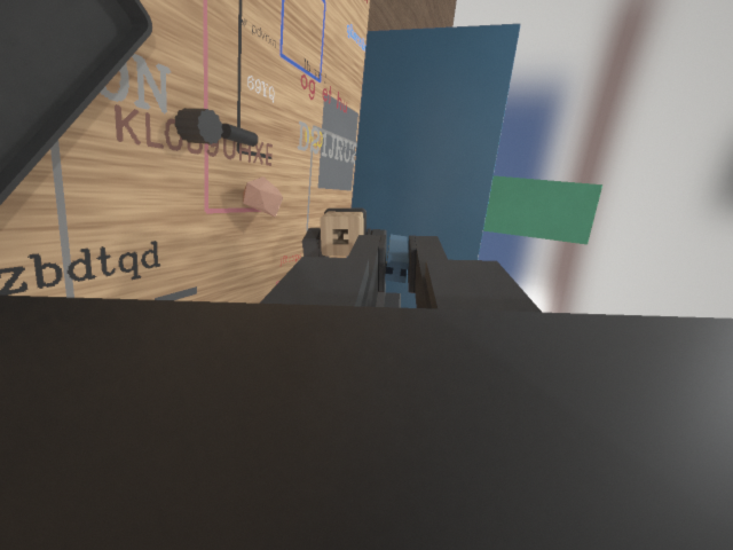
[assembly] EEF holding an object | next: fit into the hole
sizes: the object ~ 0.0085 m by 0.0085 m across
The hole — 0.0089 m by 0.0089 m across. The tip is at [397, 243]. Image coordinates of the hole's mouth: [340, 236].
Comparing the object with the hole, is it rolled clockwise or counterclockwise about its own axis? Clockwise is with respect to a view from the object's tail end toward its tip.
Clockwise

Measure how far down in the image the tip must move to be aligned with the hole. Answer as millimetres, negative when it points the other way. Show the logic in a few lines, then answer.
Tip at [397, 243], hole at [340, 236]
Gap along the axis ≈ 10.3 mm
Pushed straight in, it lands at [397, 238]
Its miss has a component of 0.7 px down in the image
Scale that way ≈ 1.77 px/mm
Offset = 0.7 / 1.77 = 0.4 mm
=> -0.4

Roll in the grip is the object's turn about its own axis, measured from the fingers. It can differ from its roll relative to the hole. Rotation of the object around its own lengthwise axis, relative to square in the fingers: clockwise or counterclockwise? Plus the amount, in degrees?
Clockwise, 8°

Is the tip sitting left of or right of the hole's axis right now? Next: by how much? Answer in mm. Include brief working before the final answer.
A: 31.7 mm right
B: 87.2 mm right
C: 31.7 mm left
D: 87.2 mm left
Tip at [397, 243], hole at [340, 236]
Gap along the axis ≈ 10.3 mm
Pushed straight in, it lands at [397, 238]
Its miss has a component of 57.0 px right
Scale that way ≈ 1.8 px/mm
Offset = 57.0 / 1.8 = 31.7 mm
=> A

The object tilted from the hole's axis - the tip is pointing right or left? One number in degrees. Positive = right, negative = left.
0

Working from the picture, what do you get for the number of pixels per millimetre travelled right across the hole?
1.8

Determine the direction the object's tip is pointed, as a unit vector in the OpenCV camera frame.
[0.09, -0.33, 0.94]
